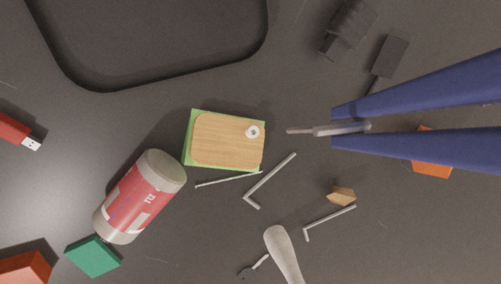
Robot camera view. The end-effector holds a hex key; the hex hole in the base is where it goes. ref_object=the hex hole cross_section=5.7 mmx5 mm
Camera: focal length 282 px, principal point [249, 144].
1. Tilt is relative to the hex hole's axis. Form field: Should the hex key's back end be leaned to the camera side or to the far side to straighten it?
The back end should be leaned 2° to the far side.
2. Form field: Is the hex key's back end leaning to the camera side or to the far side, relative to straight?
The back end leans 2° to the camera side.
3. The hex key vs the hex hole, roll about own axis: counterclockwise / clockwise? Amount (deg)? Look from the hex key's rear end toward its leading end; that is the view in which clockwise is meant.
Unclear from this view: somewhere between 5 degrees clockwise and 41 degrees counterclockwise. A closer look or another angle would help.
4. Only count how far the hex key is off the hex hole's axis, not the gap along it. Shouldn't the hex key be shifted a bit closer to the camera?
Yes
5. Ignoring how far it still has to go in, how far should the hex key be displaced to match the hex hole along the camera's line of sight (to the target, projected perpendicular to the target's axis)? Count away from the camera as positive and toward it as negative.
-3 mm
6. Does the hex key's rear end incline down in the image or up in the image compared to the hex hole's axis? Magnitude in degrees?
0 degrees
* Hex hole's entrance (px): [253, 131]
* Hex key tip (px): [288, 130]
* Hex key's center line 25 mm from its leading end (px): [305, 129]
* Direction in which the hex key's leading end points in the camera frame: [-0.33, -0.02, 0.94]
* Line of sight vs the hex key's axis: 28 degrees
